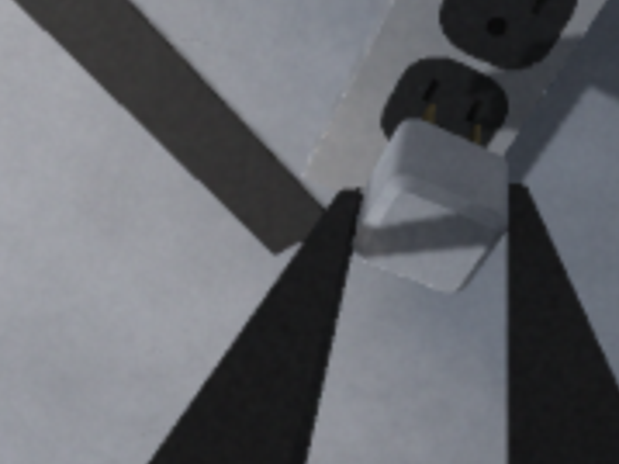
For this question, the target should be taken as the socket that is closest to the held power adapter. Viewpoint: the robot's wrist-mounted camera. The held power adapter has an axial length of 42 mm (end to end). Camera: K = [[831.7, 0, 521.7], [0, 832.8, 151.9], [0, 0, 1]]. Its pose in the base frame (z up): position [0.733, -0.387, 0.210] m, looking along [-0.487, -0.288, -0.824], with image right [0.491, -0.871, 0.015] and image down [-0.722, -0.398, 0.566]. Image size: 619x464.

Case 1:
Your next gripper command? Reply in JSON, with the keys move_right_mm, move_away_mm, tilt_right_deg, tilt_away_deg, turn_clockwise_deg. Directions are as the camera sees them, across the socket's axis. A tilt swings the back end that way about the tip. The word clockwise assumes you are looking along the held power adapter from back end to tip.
{"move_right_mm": 0.1, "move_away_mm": 0.1, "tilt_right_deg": 0, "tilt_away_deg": 0, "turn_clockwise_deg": 0}
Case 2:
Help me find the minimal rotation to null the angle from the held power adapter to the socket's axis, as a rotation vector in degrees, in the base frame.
[0, 0, 0]
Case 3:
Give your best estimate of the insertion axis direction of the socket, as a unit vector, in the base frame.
[0.00, 0.00, -1.00]
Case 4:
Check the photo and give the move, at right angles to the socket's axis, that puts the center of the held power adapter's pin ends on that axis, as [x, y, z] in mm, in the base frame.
[0.0, -0.1, 0.0]
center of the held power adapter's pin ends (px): (441, 137)
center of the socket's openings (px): (444, 115)
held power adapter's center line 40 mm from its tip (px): (428, 238)
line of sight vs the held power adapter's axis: 34°
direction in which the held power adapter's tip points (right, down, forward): [-0.01, -0.56, 0.83]
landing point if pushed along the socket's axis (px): (444, 114)
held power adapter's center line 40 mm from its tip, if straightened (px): (429, 239)
